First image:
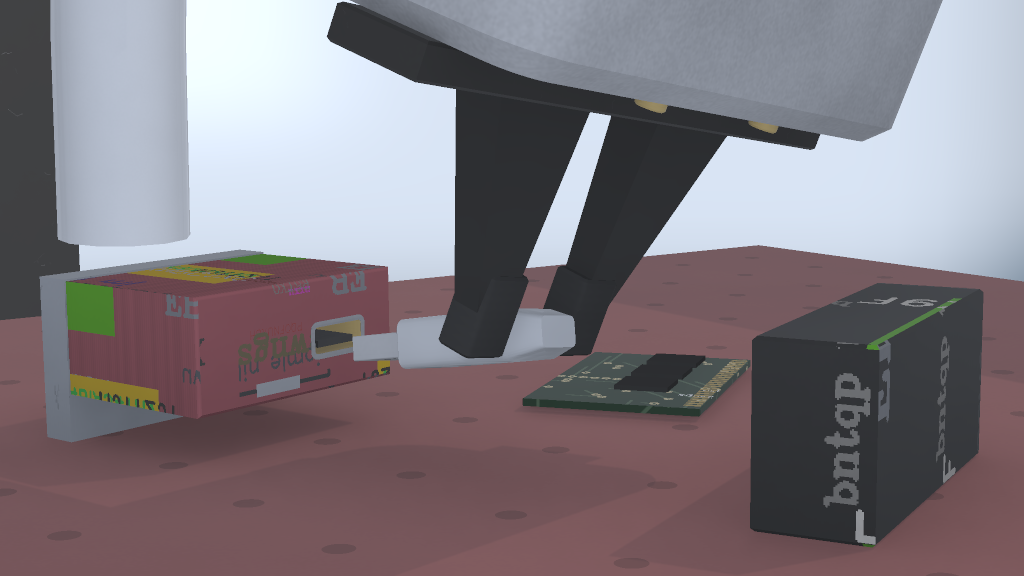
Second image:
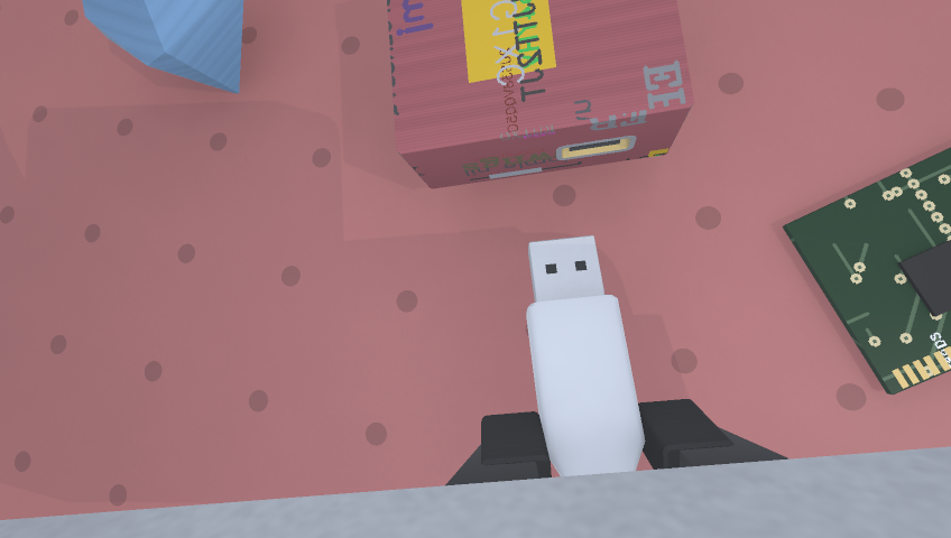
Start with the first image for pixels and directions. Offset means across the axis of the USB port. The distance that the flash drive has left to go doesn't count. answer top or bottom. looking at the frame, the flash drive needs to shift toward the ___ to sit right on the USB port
top

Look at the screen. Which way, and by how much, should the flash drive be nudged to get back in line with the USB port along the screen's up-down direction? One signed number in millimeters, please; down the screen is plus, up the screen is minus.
-1.3 mm

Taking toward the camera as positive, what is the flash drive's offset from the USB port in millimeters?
8.6 mm

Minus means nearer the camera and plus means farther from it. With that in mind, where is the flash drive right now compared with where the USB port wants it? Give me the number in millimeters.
-8.6 mm

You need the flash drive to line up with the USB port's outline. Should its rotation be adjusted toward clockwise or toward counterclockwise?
It should be adjusted toward counterclockwise.

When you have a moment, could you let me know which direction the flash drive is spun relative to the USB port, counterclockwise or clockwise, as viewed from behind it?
Clockwise

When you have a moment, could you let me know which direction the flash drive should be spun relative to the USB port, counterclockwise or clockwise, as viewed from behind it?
Counterclockwise

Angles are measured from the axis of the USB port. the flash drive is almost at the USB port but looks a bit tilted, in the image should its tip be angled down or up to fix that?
its tip should be angled up.

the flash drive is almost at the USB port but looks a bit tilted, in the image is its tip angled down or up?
its tip is angled down.
